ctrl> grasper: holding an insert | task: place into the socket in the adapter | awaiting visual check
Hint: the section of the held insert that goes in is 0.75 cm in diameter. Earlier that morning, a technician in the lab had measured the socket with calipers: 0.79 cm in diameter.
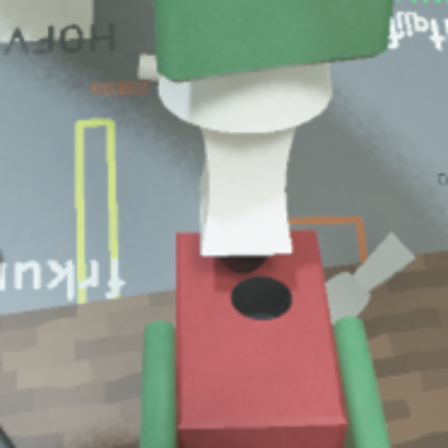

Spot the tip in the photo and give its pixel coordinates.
(242, 260)
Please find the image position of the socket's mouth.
(261, 297)
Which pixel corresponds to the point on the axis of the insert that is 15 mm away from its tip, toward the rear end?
(244, 166)
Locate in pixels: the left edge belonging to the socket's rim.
(231, 296)
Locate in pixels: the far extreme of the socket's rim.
(262, 276)
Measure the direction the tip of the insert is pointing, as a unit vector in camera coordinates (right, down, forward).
[0.03, 0.72, 0.69]
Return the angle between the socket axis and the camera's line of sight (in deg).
45
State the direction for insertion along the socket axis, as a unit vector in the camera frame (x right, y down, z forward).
[0.03, 0.70, 0.71]
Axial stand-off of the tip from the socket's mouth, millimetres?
2.4 mm
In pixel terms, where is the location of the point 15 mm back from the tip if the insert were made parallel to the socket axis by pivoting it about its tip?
(245, 168)
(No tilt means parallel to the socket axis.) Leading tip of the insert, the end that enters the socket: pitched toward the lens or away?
Toward the lens
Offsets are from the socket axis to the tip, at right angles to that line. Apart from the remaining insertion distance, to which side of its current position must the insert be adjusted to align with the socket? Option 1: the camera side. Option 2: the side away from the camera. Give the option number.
1
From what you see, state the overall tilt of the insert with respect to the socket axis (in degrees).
2
